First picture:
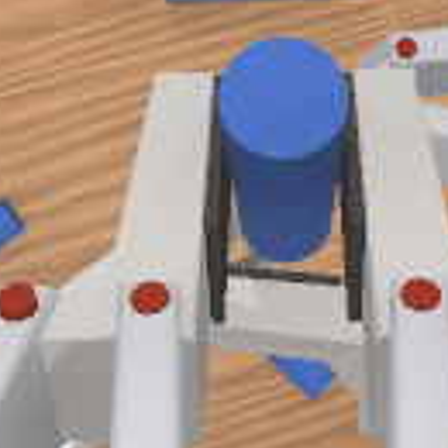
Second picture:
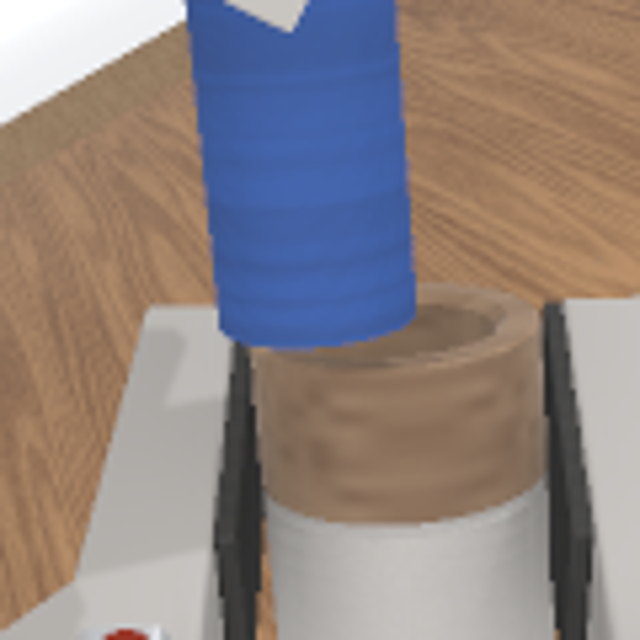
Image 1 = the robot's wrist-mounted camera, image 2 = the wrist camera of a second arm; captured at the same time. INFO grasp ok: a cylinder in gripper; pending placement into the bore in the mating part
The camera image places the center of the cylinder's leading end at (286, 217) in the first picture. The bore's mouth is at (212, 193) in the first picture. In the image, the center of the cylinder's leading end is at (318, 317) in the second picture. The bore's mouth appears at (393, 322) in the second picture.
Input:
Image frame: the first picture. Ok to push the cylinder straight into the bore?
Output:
No. Move the cylinder 13 mm left and 8 mm farther from the camera. Then guide it straight in.
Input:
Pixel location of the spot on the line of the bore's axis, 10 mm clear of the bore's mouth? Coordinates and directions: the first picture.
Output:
(208, 177)
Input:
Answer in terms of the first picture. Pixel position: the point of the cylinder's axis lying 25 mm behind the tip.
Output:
(285, 177)
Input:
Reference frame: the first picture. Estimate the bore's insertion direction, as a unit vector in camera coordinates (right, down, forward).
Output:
[0.01, 0.38, 0.93]
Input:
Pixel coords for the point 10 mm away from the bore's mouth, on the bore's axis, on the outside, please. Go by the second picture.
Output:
(385, 216)
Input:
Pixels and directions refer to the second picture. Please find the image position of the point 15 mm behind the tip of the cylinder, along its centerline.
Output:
(303, 141)
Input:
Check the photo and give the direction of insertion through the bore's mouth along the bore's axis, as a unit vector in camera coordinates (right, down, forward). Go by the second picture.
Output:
[0.07, 0.95, 0.29]
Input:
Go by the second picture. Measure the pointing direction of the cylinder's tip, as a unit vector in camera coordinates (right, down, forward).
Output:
[0.07, 0.95, 0.29]
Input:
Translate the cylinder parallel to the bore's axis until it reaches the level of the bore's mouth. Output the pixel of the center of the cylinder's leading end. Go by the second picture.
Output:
(323, 374)
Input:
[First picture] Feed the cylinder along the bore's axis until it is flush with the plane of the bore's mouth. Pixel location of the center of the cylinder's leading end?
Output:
(286, 223)
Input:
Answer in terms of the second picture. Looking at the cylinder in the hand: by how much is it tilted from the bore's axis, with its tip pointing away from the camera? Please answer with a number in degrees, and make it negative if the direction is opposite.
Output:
0
